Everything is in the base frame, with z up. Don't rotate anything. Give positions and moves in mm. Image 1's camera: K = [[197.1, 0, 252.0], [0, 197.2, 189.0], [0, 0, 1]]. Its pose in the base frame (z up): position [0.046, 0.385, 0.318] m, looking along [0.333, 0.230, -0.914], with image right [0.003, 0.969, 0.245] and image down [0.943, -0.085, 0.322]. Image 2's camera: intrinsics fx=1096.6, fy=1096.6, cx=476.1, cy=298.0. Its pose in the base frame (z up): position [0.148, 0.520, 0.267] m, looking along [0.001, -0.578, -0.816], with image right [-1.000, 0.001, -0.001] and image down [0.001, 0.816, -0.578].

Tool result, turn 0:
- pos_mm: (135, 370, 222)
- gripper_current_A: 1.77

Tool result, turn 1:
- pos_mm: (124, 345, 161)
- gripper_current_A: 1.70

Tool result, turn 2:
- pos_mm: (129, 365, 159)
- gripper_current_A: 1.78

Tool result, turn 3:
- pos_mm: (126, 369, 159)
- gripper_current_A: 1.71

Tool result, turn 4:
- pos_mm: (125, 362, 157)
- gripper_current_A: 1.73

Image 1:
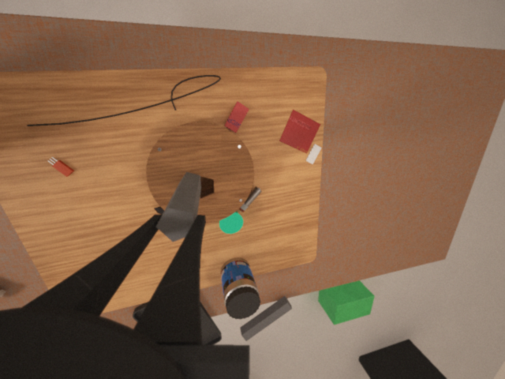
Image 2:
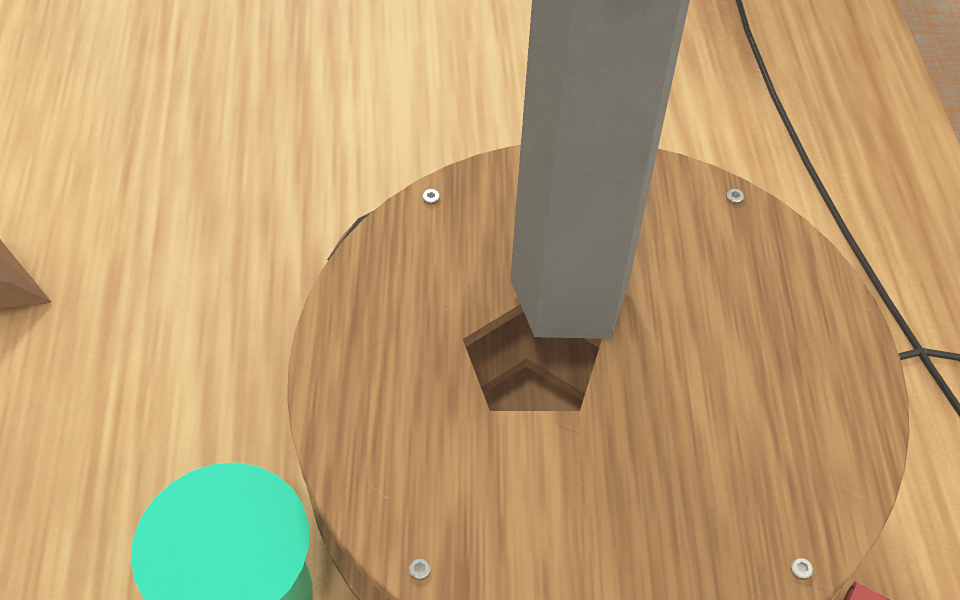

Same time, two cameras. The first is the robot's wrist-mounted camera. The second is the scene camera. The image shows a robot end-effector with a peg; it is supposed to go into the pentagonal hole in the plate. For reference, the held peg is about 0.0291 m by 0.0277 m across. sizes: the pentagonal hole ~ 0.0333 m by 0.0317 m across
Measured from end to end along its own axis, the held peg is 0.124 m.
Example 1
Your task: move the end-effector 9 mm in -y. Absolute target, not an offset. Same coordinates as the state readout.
(125, 353, 157)

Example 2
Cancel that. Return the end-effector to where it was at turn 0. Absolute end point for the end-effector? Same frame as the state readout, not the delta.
(135, 370, 222)
